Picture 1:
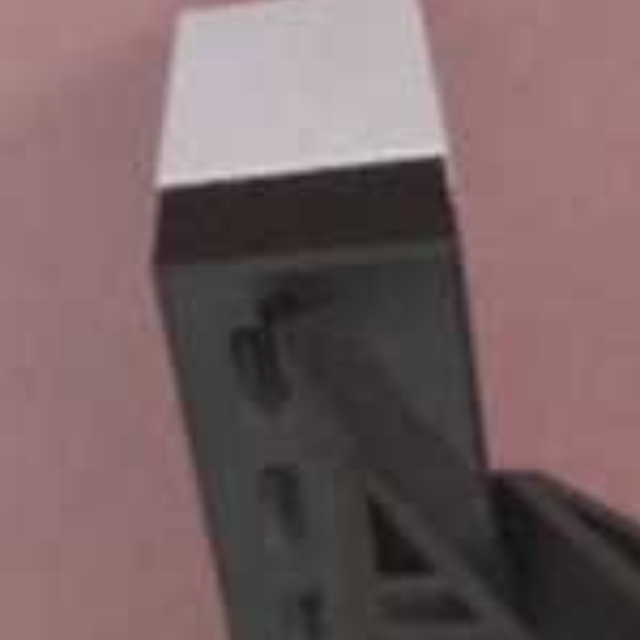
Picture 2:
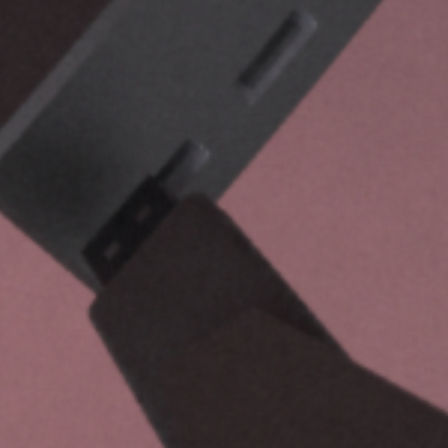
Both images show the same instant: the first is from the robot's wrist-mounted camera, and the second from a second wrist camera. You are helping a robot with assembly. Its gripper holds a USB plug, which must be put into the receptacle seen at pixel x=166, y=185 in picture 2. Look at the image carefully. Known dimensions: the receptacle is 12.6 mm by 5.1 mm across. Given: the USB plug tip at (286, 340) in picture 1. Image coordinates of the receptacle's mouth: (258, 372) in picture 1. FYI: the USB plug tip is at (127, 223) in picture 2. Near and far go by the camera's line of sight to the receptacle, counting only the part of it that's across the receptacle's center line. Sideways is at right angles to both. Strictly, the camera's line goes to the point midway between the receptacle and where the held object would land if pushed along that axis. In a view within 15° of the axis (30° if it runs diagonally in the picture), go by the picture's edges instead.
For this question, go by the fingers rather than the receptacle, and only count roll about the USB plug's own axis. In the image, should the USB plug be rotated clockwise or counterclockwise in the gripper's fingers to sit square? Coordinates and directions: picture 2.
clockwise
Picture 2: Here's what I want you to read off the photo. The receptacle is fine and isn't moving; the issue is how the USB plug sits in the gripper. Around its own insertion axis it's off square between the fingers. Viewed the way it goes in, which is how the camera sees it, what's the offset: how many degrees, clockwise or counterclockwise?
19 degrees counterclockwise
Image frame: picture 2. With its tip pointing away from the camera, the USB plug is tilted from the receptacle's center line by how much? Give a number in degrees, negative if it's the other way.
18
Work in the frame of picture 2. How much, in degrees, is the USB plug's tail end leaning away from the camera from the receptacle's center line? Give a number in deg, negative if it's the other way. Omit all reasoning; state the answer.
-18
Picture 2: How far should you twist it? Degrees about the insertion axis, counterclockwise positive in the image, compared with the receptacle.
-5
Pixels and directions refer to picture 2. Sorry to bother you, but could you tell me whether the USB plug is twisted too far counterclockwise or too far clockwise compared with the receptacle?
Counterclockwise
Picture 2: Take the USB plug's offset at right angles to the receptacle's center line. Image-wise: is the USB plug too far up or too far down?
Too far down
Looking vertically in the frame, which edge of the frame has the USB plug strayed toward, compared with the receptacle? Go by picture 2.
The bottom edge
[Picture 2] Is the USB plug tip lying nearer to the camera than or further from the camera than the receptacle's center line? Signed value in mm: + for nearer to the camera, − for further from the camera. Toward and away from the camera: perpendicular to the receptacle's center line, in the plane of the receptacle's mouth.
4
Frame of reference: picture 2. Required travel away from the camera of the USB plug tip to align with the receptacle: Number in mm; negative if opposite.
4
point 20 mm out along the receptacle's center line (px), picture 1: (256, 480)
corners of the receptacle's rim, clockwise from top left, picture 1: (227, 330), (272, 326), (288, 414), (244, 417)
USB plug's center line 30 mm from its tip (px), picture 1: (381, 466)
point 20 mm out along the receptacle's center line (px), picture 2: (268, 268)
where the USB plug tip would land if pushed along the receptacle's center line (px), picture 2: (112, 210)
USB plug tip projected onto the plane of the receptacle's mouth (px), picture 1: (286, 325)
